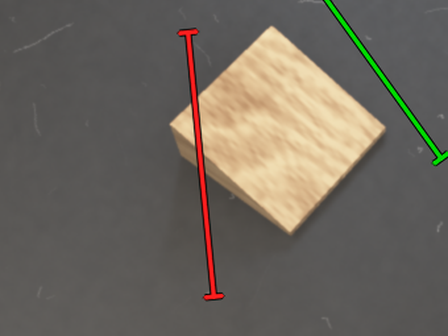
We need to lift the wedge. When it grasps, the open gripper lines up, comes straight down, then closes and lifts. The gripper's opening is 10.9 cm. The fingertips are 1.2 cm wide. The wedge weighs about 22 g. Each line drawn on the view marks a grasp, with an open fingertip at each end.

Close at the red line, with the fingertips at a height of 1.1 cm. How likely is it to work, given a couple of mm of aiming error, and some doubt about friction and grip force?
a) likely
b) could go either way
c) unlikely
c
